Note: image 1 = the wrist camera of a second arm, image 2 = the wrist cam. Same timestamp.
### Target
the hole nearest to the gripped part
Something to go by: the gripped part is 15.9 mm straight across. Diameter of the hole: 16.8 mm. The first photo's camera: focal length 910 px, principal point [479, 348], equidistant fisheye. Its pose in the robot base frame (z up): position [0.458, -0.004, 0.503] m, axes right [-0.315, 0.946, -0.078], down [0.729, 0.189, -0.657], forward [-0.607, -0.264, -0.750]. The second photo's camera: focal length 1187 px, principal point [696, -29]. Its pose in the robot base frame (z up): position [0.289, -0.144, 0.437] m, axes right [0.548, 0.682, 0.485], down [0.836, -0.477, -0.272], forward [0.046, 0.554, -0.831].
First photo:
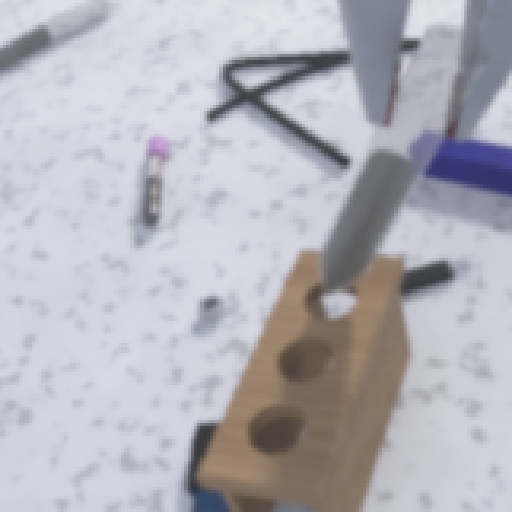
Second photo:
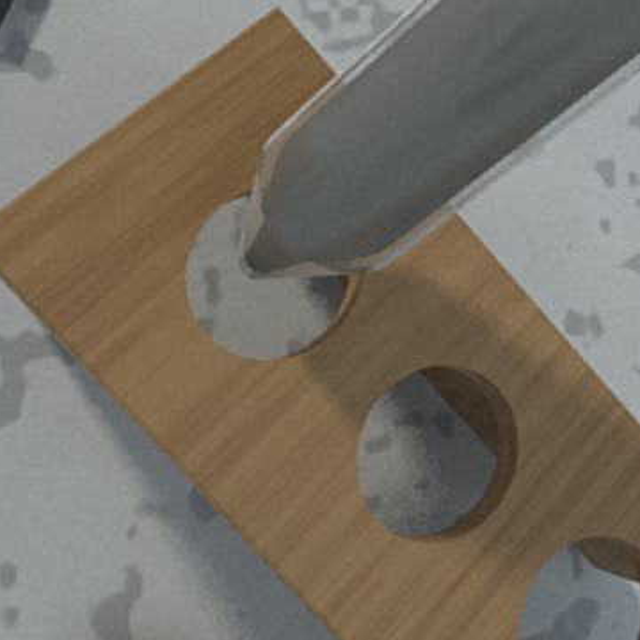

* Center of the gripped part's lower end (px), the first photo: [328, 290]
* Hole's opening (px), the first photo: [330, 298]
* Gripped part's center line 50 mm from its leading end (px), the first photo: [386, 177]
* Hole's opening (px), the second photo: [277, 271]
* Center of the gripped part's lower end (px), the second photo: [256, 261]
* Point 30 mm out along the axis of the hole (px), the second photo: [351, 246]
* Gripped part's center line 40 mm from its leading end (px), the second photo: [514, 45]
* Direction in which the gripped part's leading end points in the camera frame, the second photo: [-0.70, 0.55, 0.46]
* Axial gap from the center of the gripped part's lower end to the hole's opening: 1 mm
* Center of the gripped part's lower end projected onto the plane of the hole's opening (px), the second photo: [254, 262]
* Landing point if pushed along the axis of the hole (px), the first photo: [329, 292]
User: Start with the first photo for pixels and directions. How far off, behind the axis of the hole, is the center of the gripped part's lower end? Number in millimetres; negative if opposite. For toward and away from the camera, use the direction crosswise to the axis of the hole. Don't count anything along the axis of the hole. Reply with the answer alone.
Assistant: 2
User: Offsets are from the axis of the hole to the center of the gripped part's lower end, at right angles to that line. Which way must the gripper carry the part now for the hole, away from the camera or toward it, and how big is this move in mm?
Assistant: Toward the camera, 2 mm.
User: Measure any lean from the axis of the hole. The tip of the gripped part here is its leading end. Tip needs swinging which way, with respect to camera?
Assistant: Toward the camera.
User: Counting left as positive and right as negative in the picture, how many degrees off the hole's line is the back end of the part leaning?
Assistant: -27°
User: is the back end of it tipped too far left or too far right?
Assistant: right
